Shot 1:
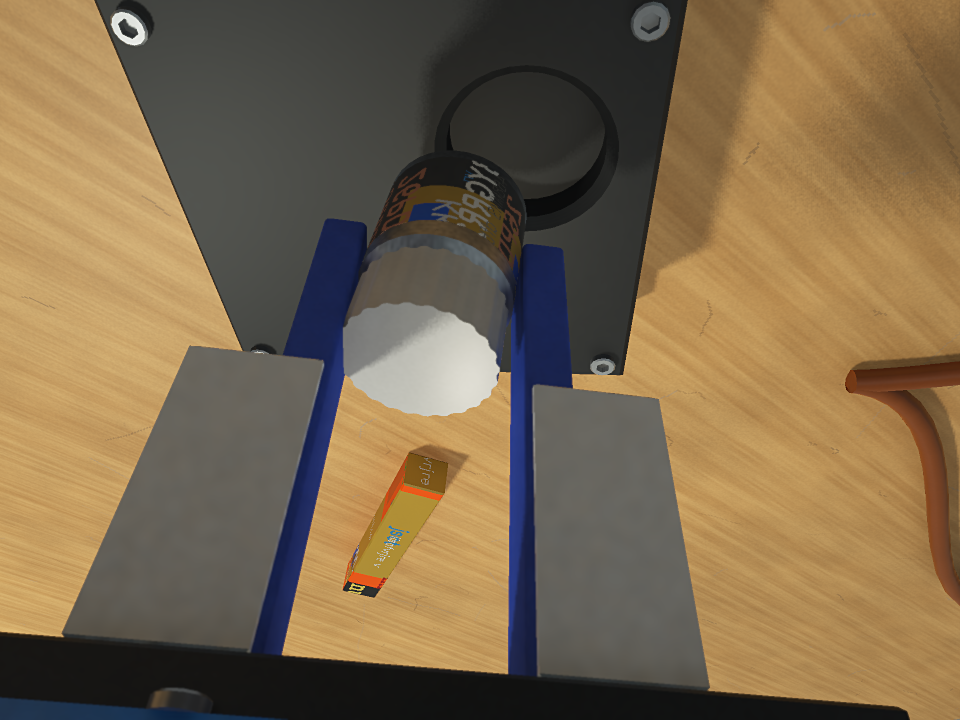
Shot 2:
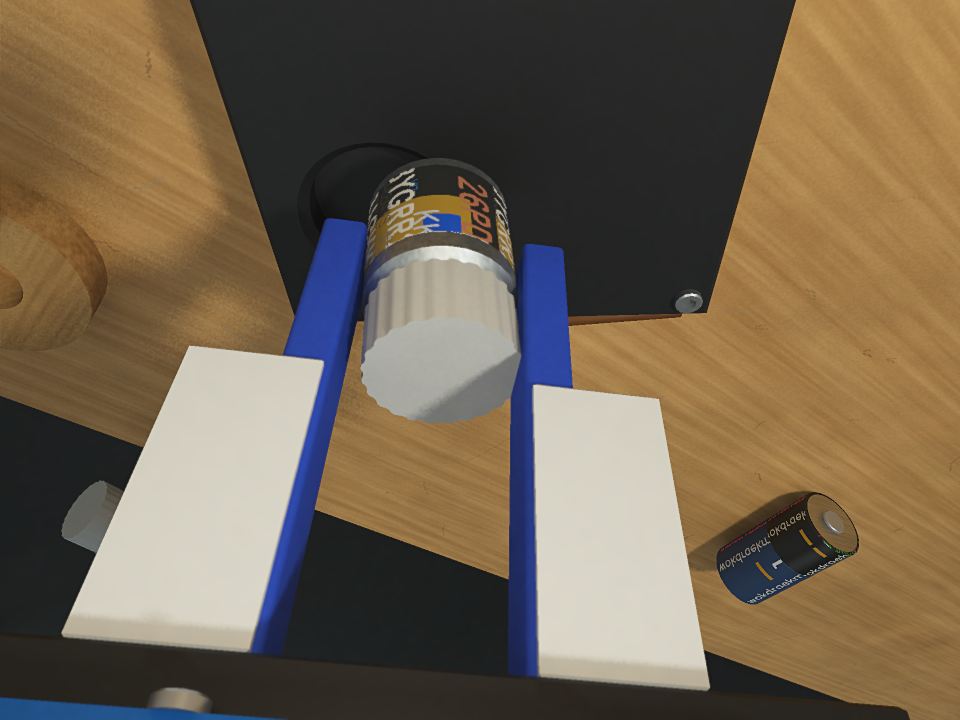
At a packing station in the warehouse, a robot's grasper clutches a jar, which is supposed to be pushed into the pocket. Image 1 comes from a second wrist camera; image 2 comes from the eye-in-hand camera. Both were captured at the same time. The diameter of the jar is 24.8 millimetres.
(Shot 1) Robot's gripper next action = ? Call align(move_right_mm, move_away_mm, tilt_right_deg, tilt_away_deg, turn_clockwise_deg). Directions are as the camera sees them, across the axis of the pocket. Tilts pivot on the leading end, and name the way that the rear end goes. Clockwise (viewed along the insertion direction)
align(11.0, -7.4, 4, 0, 0)
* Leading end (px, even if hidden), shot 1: (459, 206)
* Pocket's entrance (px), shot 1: (525, 156)
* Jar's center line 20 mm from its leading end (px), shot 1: (440, 277)
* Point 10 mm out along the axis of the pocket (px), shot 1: (524, 187)
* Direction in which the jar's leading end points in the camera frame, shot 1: [0.13, -0.72, 0.68]
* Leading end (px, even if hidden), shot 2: (438, 211)
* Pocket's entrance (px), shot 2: (382, 218)
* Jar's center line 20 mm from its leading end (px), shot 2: (440, 285)
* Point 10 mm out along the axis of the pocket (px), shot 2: (377, 251)
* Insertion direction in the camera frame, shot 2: [0.00, -0.74, 0.67]
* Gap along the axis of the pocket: 6.8 mm
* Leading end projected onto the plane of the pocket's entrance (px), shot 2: (439, 190)
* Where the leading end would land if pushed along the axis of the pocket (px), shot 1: (462, 185)
